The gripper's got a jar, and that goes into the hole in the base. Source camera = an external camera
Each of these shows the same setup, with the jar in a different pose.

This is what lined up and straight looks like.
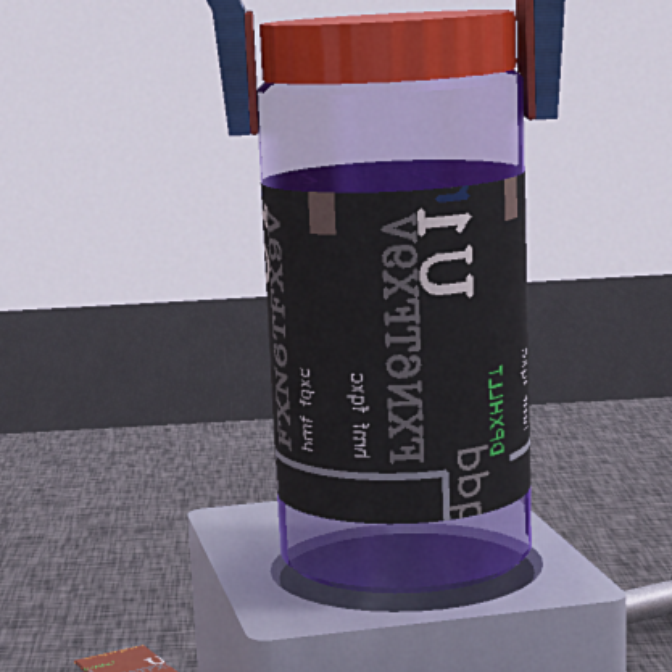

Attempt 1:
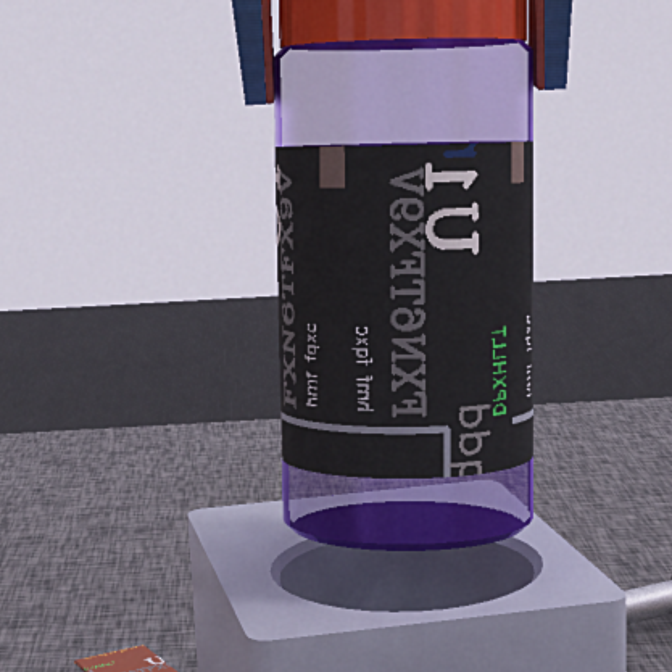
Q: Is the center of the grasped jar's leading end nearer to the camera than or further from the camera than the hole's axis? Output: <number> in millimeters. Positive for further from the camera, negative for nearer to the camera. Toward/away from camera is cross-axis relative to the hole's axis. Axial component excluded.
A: 3
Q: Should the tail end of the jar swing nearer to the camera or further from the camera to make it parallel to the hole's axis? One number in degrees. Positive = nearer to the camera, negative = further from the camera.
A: 5
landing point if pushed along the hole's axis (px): (408, 559)
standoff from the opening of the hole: 8 mm

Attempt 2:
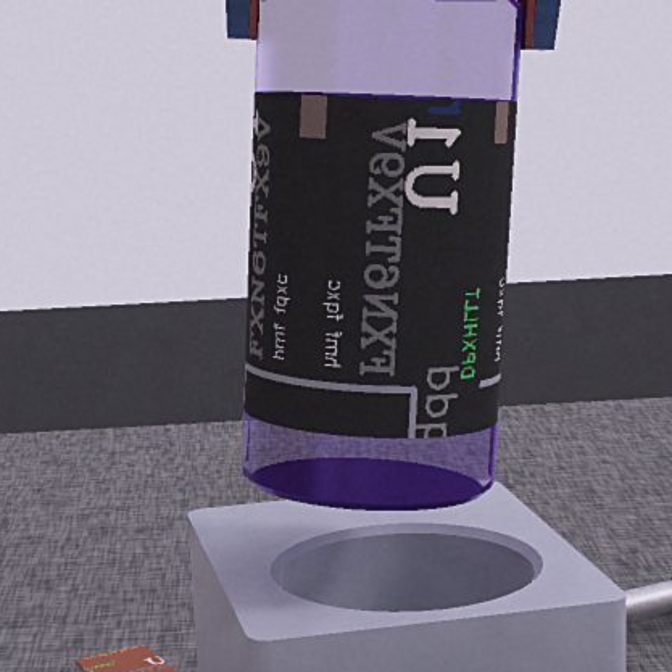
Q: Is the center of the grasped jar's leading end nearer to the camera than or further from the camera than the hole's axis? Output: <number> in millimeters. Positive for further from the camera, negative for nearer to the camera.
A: 1
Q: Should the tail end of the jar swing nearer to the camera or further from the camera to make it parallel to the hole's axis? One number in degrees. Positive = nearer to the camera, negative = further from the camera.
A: 3
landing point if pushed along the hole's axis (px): (369, 564)
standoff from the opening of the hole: 20 mm

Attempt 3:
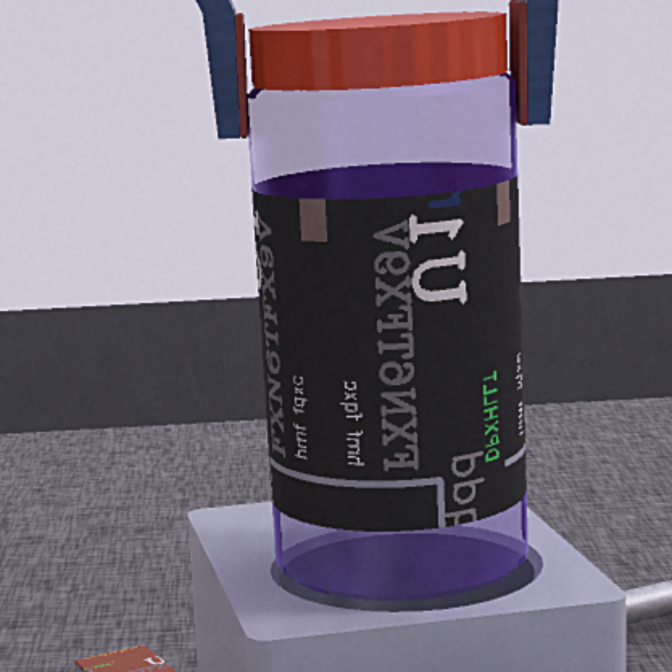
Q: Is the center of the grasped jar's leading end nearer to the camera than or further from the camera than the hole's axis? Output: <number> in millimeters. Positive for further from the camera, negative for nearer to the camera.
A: -3
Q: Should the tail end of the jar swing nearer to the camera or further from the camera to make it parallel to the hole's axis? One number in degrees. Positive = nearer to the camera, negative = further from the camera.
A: -1
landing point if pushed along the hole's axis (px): (401, 568)
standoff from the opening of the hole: 2 mm

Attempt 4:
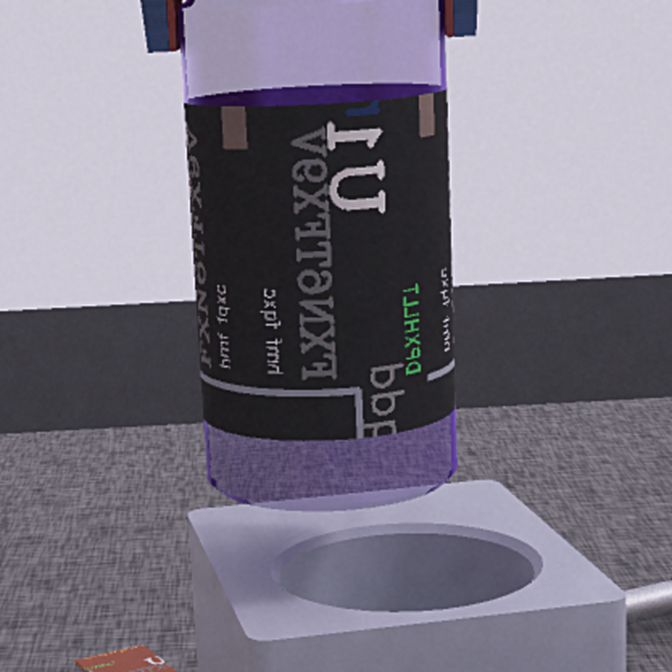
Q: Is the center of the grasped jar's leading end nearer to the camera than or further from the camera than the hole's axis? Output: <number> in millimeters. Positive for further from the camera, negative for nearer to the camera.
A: 3
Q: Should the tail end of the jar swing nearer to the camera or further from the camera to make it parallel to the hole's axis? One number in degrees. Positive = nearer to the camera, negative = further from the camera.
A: 0
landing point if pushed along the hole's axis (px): (335, 562)
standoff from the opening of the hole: 21 mm

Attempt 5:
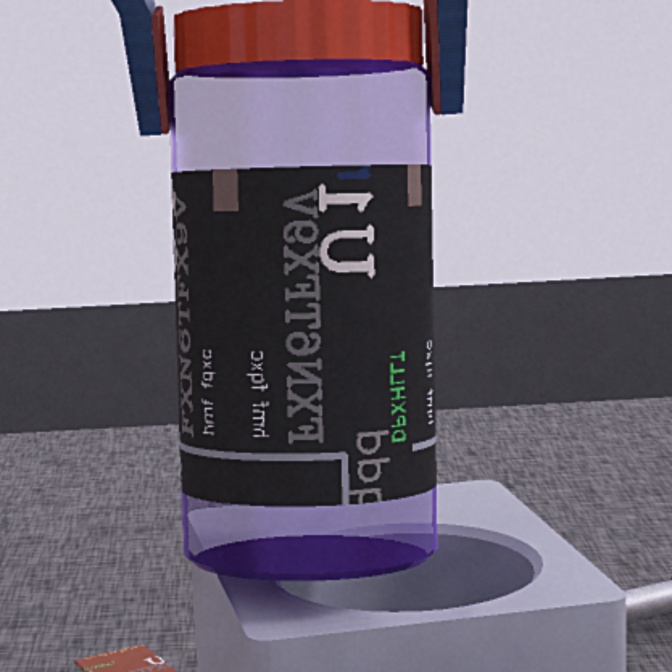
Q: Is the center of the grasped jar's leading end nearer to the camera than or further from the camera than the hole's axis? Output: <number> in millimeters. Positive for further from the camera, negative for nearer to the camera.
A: -7
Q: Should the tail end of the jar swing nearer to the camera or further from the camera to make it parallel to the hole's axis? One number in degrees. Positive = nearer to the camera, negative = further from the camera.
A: 7
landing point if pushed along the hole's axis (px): (311, 578)
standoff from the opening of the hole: 5 mm

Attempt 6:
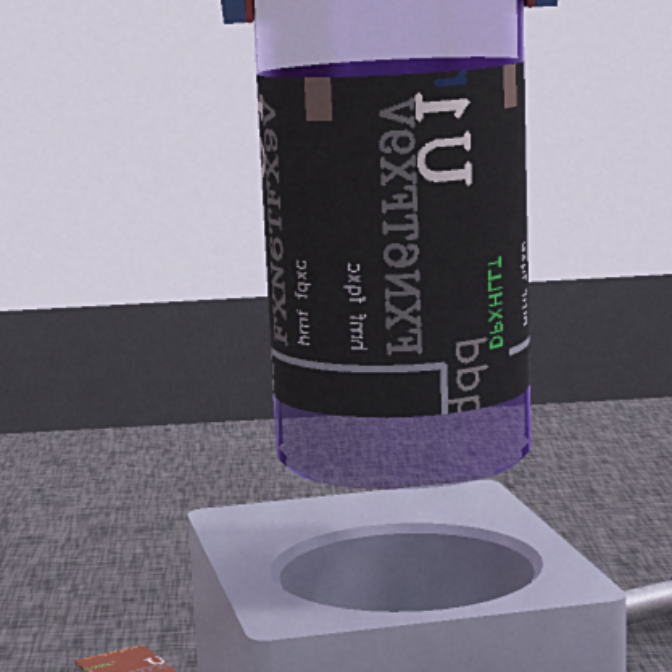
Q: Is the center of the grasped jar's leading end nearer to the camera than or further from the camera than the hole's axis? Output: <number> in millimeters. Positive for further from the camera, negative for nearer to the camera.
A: 0
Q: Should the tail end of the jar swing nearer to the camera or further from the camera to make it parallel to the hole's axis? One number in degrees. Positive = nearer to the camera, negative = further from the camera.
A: 0
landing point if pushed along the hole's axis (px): (407, 564)
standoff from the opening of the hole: 26 mm

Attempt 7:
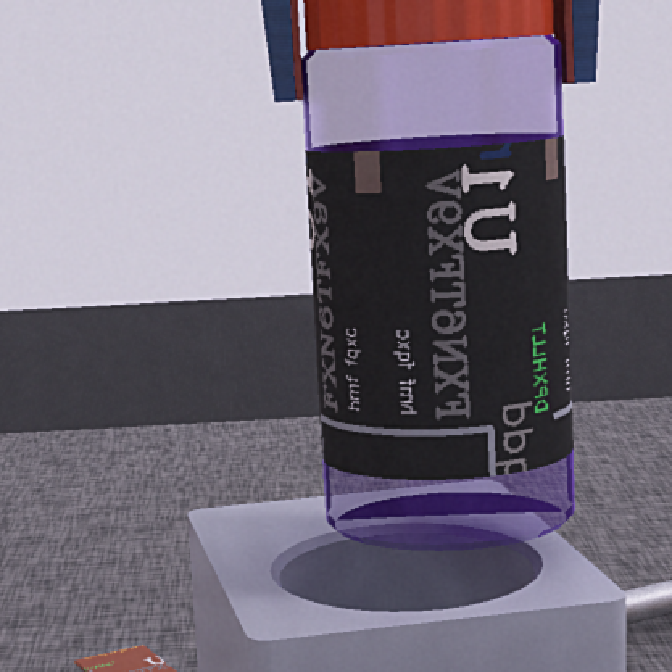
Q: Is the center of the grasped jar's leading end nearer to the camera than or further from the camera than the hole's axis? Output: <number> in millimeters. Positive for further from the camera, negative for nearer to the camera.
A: 7
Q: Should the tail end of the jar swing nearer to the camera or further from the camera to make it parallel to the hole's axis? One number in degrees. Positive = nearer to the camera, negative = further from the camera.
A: 3
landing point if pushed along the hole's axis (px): (450, 553)
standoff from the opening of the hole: 8 mm
